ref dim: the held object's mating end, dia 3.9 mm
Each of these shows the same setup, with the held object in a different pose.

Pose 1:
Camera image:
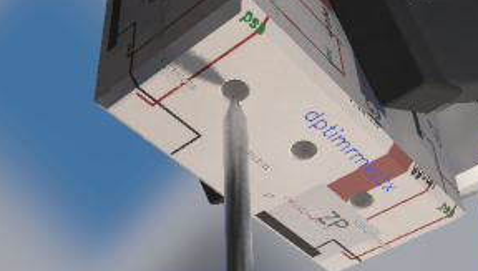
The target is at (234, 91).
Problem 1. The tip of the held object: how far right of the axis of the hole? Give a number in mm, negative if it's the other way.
0.0

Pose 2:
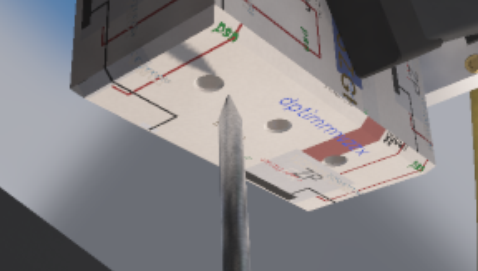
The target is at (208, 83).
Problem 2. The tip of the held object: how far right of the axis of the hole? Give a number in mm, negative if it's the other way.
3.3

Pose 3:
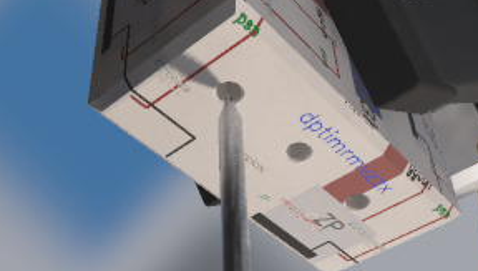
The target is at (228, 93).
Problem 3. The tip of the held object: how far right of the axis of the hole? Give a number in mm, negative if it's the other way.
0.0

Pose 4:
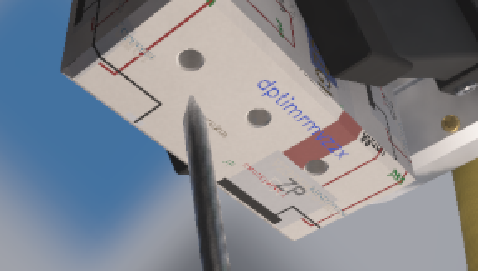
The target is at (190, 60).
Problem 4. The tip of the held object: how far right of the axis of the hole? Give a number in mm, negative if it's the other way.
0.1

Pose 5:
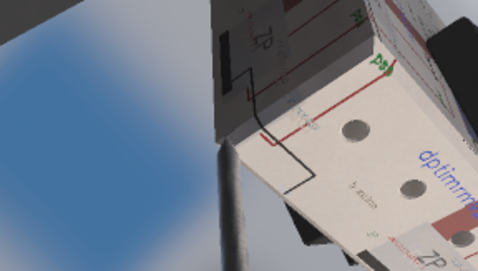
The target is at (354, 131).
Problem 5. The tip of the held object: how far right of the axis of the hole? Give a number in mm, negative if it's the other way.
-22.1

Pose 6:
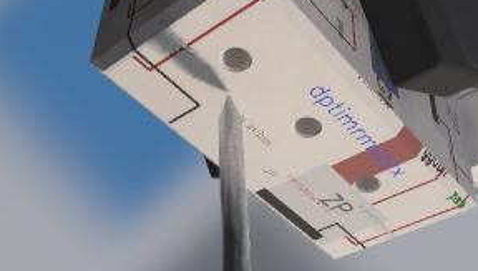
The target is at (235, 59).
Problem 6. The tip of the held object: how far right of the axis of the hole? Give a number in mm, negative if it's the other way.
-0.7

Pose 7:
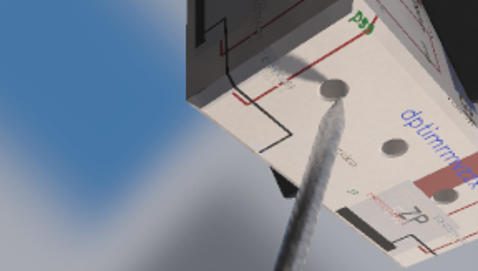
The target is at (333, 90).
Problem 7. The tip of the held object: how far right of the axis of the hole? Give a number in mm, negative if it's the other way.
1.1

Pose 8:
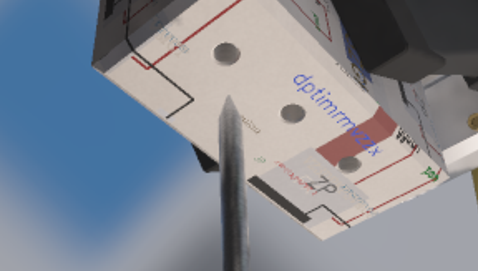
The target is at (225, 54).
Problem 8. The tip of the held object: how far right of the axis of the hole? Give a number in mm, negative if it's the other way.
0.3
